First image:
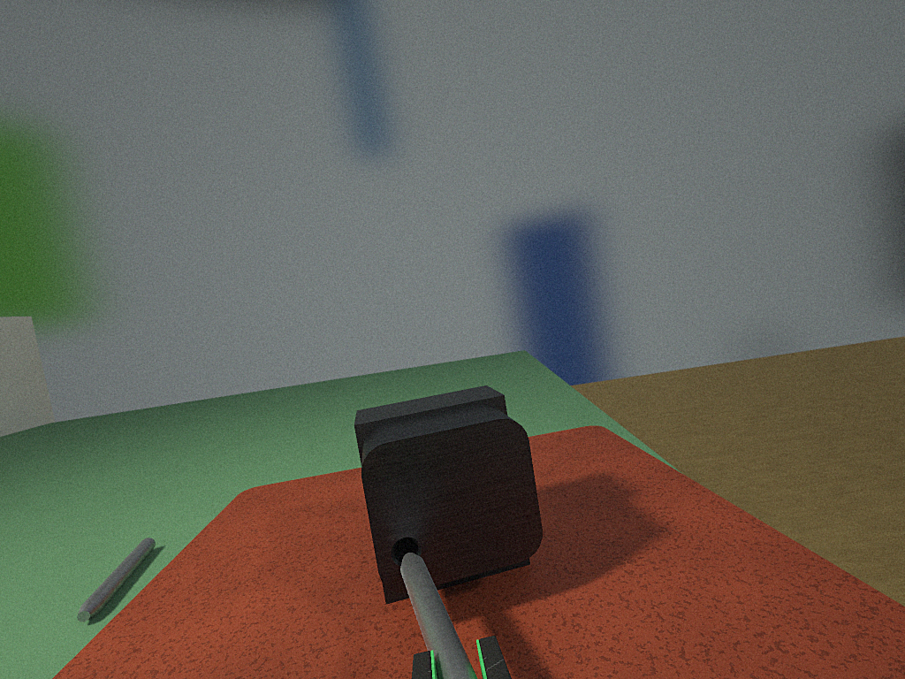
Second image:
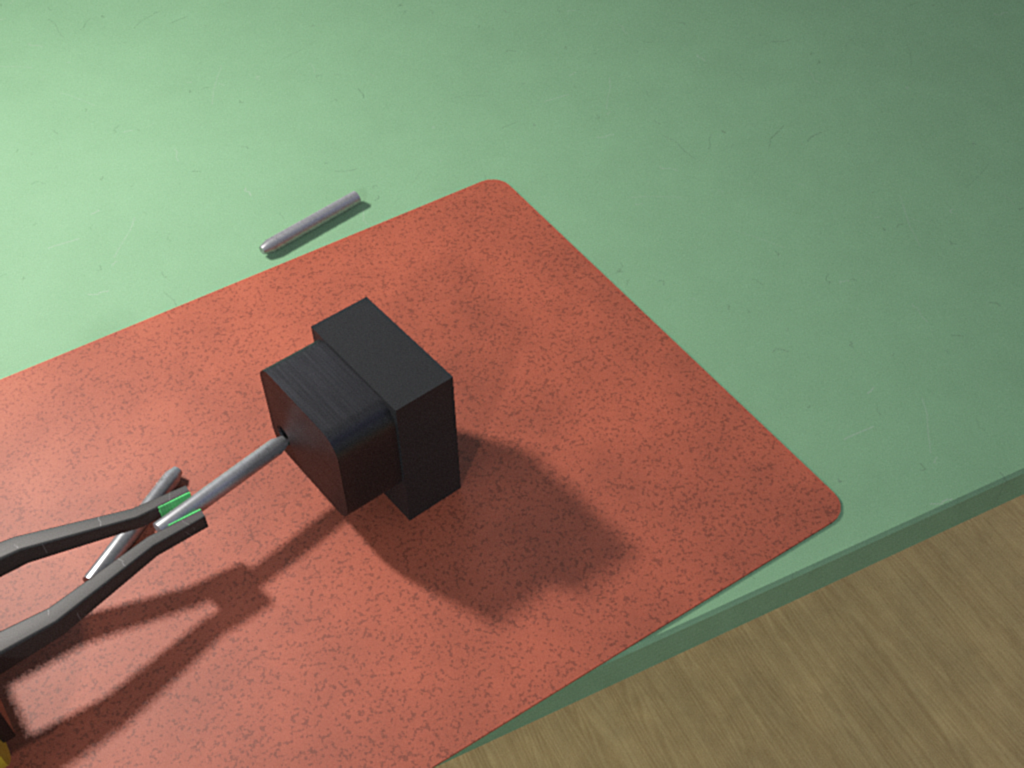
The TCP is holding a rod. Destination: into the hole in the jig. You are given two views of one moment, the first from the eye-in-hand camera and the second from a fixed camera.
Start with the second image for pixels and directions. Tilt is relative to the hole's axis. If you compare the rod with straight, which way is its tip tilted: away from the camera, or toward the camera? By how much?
Away from the camera, 4 degrees
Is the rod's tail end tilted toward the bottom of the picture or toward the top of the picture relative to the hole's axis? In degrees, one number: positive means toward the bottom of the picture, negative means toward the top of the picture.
6
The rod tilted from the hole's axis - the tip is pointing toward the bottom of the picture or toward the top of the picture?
Up
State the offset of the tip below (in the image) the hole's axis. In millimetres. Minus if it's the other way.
2.6
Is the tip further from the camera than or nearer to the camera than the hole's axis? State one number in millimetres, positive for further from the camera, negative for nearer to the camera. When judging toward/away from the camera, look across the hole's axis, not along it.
2.0
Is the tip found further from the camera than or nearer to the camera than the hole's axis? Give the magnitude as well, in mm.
Further, 2.0 mm
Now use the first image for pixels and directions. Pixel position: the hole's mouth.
(406, 551)
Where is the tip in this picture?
(409, 559)
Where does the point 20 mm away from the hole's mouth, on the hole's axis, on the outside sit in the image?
(410, 581)
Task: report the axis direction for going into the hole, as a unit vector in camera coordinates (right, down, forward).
[-0.18, -0.04, 0.98]
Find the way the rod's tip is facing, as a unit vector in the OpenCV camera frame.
[-0.30, -0.02, 0.95]
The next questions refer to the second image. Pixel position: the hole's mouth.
(283, 435)
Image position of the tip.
(284, 440)
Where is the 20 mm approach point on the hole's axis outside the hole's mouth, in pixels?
(250, 454)
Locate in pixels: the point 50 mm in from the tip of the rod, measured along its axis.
(206, 497)
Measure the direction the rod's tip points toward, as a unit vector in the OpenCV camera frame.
[0.69, -0.54, 0.48]
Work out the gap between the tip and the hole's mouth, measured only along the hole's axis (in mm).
0.5 mm
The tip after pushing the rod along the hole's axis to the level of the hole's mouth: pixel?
(285, 440)
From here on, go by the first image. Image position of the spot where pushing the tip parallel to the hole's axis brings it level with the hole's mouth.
(409, 559)
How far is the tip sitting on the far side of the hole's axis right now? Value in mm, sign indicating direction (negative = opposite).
3.2
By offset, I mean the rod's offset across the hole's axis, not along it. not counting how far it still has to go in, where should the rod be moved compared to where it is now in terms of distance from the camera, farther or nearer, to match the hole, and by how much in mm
nearer, 3.2 mm
